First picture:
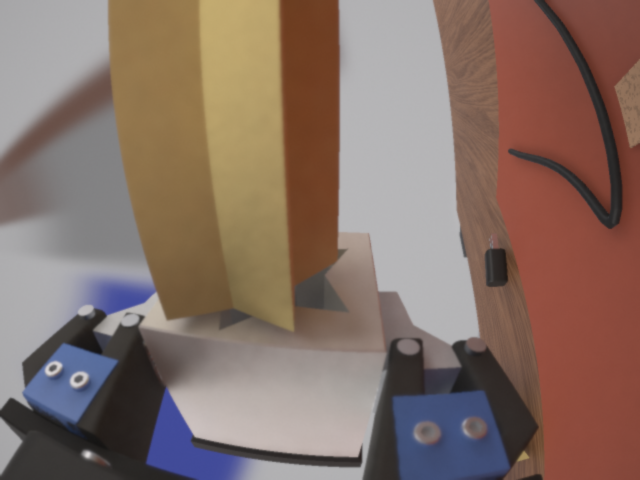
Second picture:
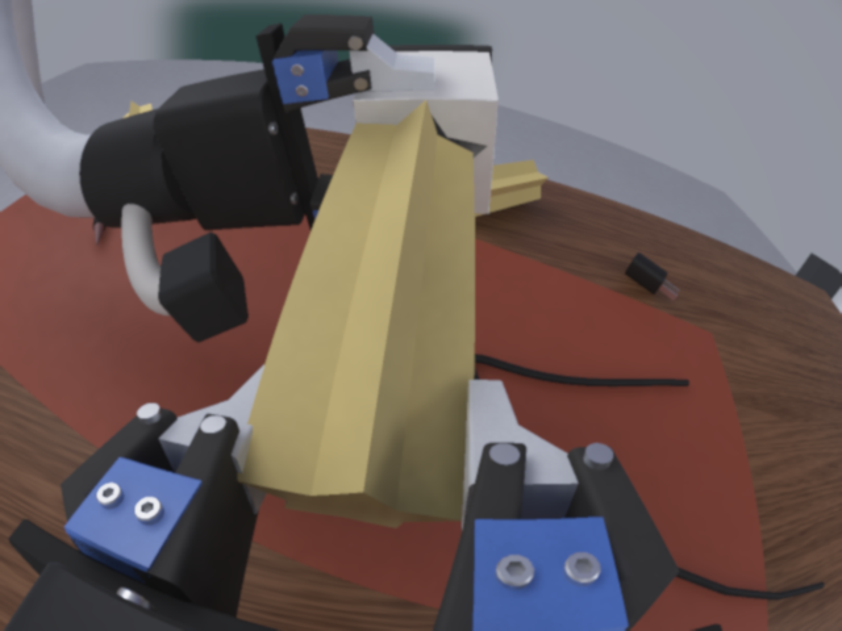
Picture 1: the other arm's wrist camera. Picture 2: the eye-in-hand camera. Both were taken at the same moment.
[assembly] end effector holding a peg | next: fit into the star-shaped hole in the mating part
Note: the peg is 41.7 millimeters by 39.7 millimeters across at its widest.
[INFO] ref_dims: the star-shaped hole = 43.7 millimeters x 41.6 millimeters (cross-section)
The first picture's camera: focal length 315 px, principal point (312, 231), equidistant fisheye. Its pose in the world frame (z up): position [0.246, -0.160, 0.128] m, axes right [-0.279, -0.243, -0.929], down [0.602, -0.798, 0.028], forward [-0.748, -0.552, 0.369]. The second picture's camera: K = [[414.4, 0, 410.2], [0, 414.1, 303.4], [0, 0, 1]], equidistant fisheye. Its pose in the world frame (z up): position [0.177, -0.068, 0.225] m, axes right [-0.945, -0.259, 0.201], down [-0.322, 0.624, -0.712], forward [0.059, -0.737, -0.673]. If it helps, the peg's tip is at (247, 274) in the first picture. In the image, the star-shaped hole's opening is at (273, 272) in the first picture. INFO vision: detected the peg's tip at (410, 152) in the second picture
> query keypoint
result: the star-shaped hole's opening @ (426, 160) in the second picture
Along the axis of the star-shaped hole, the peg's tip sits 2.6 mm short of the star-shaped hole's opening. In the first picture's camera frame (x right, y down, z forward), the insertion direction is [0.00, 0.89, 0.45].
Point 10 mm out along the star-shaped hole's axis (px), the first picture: (271, 236)
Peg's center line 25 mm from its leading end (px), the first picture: (234, 169)
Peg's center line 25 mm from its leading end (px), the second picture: (402, 194)
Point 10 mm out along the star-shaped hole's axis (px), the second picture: (425, 176)
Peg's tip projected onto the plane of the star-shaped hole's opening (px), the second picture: (411, 148)
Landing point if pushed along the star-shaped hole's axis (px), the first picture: (248, 283)

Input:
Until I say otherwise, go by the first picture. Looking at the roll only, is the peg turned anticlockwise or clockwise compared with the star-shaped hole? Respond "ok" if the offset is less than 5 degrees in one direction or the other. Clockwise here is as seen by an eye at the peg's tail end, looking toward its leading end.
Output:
Clockwise

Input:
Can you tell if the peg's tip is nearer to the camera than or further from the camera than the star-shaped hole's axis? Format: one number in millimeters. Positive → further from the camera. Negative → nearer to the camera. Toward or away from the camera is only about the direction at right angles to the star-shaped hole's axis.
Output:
-3.8

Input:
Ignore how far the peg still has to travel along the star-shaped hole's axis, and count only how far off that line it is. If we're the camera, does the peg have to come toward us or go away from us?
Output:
away from us

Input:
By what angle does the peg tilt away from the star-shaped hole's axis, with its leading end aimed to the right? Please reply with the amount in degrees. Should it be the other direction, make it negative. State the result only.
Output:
1

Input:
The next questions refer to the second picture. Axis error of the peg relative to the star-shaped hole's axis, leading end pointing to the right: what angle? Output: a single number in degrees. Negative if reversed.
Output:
0
